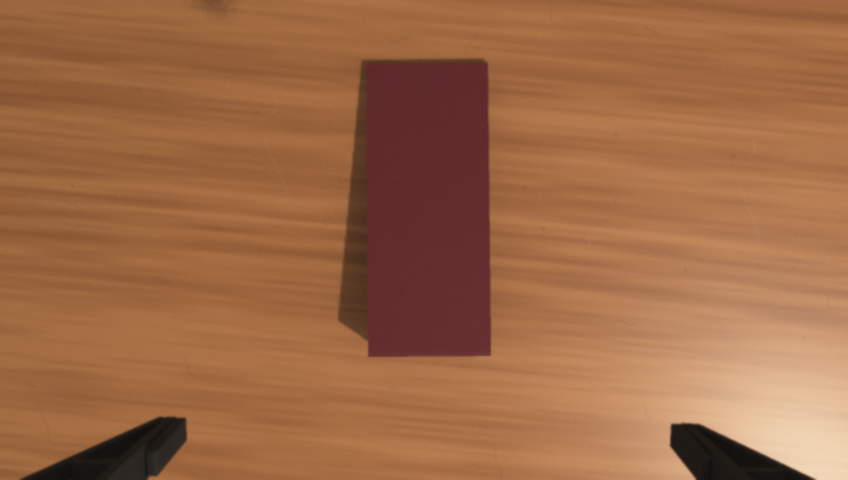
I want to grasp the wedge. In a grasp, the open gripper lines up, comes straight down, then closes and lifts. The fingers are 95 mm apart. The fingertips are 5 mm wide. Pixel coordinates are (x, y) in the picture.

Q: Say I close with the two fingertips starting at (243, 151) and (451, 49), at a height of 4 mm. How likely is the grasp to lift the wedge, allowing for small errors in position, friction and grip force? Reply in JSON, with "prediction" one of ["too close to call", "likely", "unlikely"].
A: {"prediction": "unlikely"}
